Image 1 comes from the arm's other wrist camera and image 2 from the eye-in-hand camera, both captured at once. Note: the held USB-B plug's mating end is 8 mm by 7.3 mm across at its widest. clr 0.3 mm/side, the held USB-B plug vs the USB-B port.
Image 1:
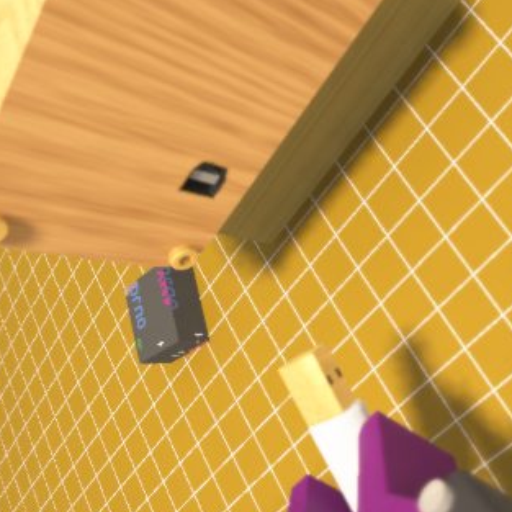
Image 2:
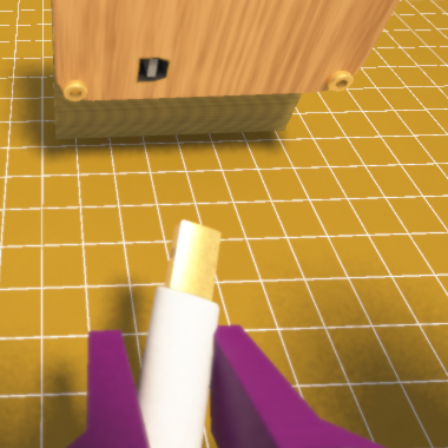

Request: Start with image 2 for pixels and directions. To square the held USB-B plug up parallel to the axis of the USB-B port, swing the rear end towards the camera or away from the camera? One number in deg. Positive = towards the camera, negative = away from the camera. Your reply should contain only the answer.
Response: 16
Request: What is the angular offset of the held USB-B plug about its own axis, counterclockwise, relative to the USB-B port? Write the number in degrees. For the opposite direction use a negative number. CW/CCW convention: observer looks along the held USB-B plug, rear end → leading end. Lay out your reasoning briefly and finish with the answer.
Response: Across its leading end, its midline runs from (178, 221) to (217, 233)
Matched to the USB-B port, that would run from (178, 222) to (217, 233)
So it's rolled about 0°
Final answer: 0
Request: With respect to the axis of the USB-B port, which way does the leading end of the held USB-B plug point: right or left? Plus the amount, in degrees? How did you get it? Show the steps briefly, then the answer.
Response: Leading end at (197, 227)
30 mm back along its center line: (168, 413)
If it were straight, that would be at (254, 425)
The difference has a component of 84.5 px left
At about 6.62 px/mm, that's 84.5 / 6.62 = 12.8 mm
Its rear end leans asin(12.8 / 30) = 25° that way, so its leading end points right
Final answer: 25° right
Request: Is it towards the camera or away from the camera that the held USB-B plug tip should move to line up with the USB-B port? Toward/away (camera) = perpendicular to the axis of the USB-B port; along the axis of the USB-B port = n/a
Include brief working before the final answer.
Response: Image 2: leading end at (197, 227), USB-B port at (153, 69)
Image 1: leading end at (303, 354), USB-B port at (206, 179)
Let g be the gap along the axis, d the offset away from image 2's camera, and s the offset to the right in image 2
s ≈ 0.0 mm
In image 2 it looks 31.3 mm out along the axis: 0.7 g + 0.72 d = 31.3
In image 1 it looks -0.8 mm across the axis (right is positive): 0.81 d + 0.59 s = -0.8
Solving: g = 45.7 mm, d = -1.0 mm
Final answer: away
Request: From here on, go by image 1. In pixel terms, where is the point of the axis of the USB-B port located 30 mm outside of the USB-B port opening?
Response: (270, 288)
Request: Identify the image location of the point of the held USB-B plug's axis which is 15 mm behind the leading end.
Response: (342, 427)
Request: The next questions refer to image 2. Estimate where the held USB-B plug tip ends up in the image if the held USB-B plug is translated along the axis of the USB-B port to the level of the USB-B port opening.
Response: (152, 67)
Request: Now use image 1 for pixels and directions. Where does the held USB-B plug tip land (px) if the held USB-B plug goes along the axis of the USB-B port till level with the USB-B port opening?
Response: (201, 179)
